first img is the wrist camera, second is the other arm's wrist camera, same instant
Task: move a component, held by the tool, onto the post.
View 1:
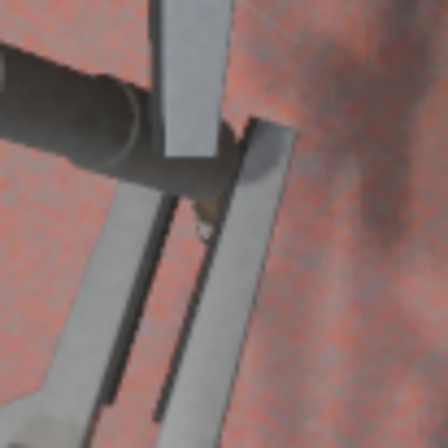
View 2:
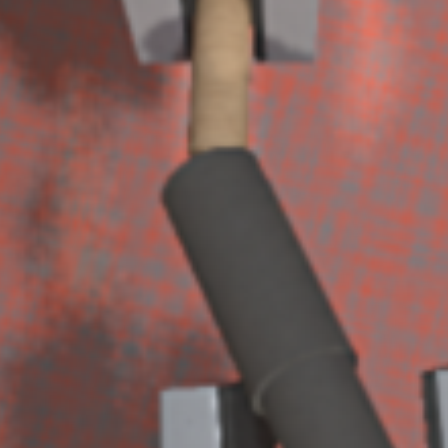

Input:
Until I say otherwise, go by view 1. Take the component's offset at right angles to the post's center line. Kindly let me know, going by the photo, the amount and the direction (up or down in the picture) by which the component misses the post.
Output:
Down, 1.7 mm

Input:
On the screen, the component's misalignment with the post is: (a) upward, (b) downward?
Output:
(b) downward

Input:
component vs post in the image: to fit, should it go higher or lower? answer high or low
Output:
high

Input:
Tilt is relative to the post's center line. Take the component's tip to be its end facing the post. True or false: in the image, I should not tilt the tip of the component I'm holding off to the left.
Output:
False

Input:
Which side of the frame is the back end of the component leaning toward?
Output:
Left
